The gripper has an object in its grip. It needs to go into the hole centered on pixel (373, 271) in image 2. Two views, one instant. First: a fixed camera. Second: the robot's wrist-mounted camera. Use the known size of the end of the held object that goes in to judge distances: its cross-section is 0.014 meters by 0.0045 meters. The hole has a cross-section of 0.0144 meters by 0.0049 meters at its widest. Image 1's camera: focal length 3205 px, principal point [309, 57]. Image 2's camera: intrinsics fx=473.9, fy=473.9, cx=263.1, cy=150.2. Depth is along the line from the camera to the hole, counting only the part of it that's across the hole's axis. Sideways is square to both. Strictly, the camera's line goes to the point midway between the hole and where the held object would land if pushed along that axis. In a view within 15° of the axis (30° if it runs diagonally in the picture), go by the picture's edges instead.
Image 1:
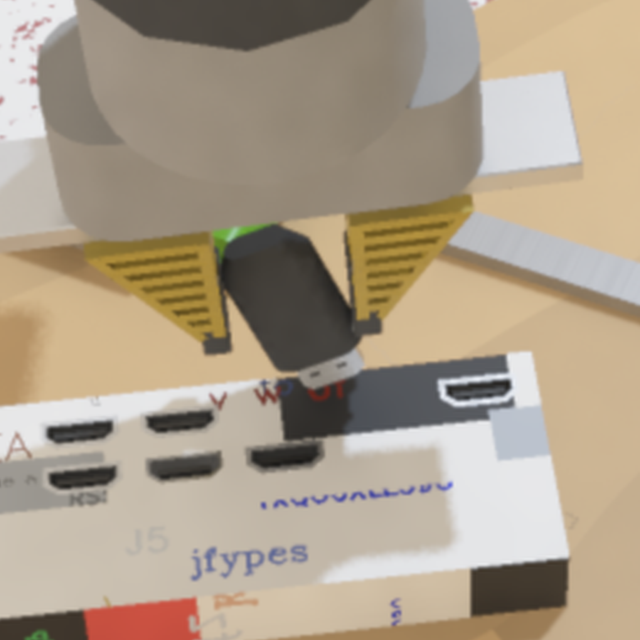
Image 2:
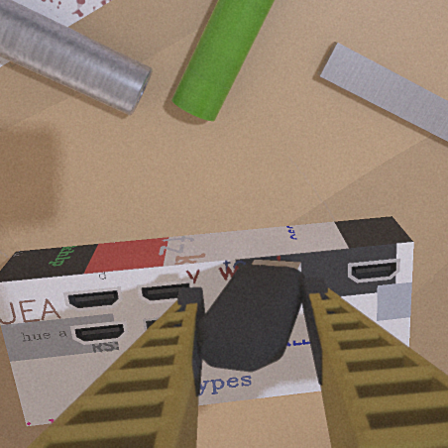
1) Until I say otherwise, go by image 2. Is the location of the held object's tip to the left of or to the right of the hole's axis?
Left
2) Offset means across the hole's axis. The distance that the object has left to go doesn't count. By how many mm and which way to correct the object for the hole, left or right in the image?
26.4 mm right
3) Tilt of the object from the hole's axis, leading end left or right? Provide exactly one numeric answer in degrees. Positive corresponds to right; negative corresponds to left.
16
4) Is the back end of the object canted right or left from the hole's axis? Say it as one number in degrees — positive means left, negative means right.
16
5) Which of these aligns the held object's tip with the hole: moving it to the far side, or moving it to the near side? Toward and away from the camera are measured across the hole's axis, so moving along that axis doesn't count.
Far side
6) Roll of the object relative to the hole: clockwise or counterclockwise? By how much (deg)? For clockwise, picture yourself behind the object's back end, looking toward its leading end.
0°
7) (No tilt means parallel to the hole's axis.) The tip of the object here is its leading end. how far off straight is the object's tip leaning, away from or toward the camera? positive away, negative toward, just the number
+13°
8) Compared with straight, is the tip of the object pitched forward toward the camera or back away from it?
The tip is pitched back away from the camera.
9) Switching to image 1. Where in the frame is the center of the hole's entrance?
[479, 390]
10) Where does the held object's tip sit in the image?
[334, 374]
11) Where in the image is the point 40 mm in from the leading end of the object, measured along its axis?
[261, 254]
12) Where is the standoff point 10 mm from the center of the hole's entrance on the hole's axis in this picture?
[479, 362]
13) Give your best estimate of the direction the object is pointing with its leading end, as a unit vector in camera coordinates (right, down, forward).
[0.38, 0.68, 0.63]
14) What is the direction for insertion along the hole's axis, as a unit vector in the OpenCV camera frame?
[0.04, 0.67, 0.74]
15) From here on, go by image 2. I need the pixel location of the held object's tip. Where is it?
[277, 267]
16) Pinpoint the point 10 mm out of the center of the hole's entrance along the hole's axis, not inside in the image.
[384, 289]
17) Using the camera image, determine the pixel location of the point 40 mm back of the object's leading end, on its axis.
[236, 345]
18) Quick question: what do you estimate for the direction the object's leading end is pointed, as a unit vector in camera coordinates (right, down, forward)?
[0.25, -0.18, 0.95]
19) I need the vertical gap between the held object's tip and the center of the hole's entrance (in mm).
2.7 mm
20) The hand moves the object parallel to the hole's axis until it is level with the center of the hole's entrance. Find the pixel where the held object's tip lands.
[276, 263]
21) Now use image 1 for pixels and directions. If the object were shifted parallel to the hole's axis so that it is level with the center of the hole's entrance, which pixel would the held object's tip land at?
[335, 381]
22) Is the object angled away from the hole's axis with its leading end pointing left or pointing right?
Right
